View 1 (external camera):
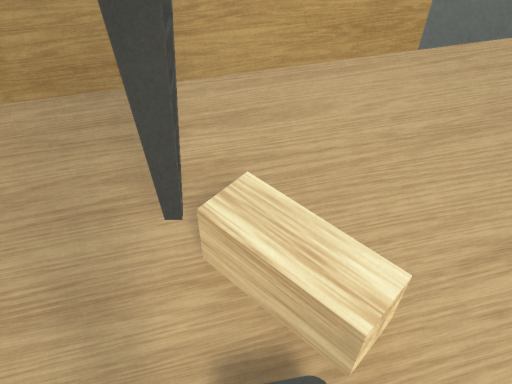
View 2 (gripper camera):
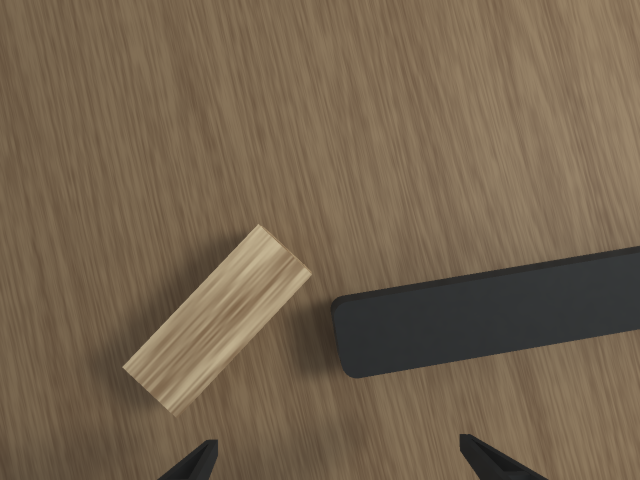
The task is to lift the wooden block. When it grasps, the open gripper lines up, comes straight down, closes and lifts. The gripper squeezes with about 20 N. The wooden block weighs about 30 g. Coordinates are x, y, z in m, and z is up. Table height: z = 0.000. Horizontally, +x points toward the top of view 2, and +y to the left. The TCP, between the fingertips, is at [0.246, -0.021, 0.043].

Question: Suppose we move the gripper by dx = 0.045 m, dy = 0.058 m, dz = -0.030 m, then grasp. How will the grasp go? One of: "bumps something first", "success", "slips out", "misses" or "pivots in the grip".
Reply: bumps something first

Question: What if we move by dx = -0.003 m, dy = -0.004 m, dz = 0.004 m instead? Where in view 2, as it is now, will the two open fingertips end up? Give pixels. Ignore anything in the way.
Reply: [227, 463] and [475, 457]

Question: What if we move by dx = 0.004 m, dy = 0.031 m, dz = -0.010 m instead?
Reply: [129, 421] and [357, 417]

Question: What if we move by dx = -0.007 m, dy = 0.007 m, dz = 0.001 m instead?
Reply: [192, 473] and [438, 467]
